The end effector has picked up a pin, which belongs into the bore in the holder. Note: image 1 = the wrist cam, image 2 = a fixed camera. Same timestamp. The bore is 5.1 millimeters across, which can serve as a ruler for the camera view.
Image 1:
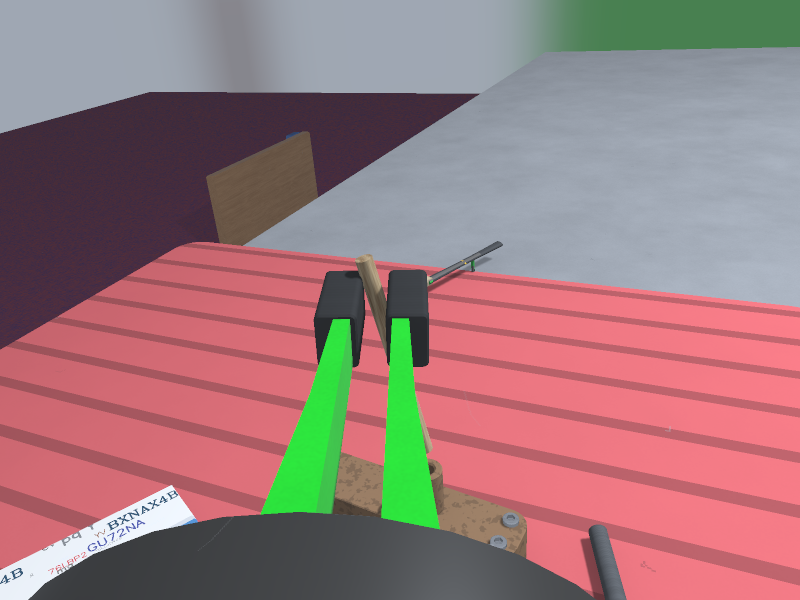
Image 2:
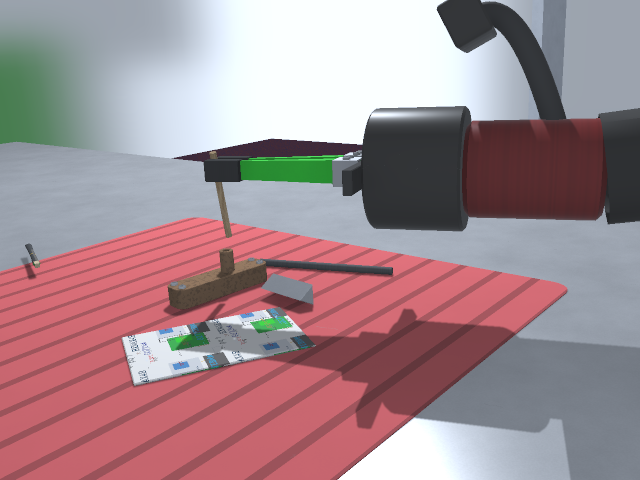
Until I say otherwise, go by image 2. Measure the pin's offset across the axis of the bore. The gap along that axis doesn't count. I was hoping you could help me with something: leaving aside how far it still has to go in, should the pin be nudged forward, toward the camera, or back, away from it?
back

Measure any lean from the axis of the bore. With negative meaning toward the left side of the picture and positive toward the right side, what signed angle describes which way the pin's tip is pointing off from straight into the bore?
+4.9°

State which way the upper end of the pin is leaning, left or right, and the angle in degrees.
Left, 4.9 degrees

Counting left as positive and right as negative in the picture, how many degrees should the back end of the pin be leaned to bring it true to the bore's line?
-4.9°

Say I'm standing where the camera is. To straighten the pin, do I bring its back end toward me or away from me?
Away

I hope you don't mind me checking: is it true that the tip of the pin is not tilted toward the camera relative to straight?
Yes

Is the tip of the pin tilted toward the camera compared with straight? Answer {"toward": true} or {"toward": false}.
{"toward": false}

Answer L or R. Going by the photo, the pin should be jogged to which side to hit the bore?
L

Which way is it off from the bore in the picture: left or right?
Right
